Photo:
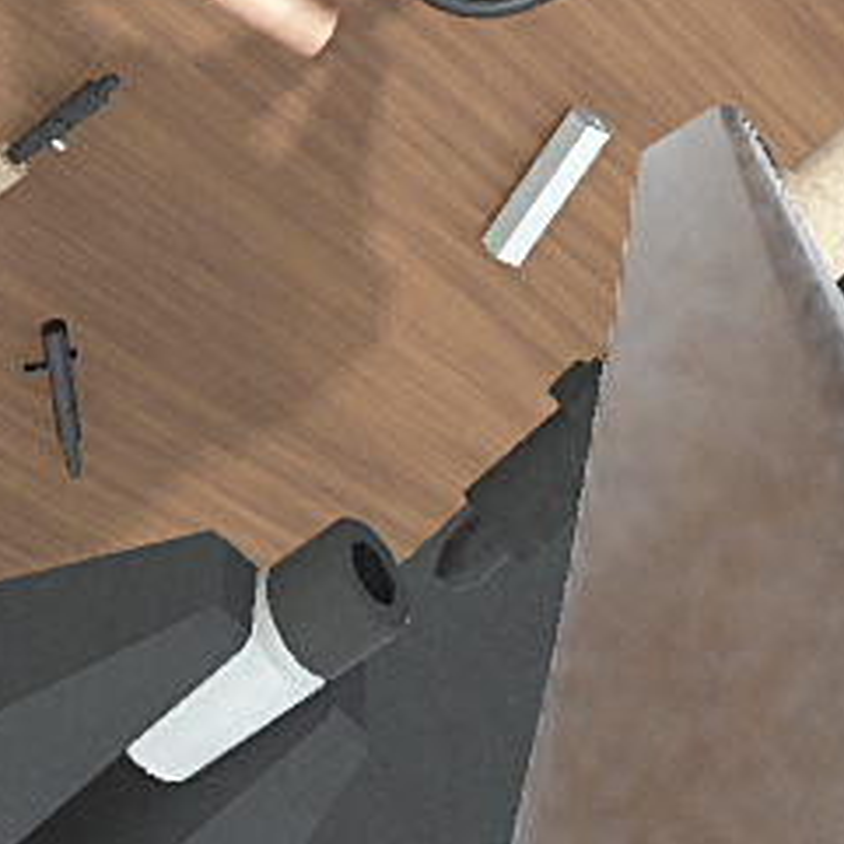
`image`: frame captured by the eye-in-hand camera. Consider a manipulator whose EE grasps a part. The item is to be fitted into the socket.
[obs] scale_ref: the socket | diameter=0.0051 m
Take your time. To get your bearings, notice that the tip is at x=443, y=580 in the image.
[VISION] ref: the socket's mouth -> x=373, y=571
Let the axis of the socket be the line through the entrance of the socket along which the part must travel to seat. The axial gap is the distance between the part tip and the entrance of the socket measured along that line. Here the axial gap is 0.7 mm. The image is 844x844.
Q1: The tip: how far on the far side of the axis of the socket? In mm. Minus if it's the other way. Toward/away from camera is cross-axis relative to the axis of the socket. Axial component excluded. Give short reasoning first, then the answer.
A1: Tip at x=443, y=580, socket at x=373, y=571
Gap along the axis ≈ 0.7 mm
Pushed straight in, it lands at x=436, y=585
Its miss has a component of 48.2 px farther from the camera
Scale that way ≈ 5.44 px/mm
Offset = 48.2 / 5.44 = 8.9 mm
Answer: +8.9
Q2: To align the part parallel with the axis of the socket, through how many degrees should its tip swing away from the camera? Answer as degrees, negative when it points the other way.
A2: +16
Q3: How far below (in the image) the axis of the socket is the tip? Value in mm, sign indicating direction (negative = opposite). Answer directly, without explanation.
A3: +3.6
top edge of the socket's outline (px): x=357, y=541
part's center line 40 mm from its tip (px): x=777, y=248
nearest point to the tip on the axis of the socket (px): x=381, y=566
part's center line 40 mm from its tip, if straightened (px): x=836, y=312
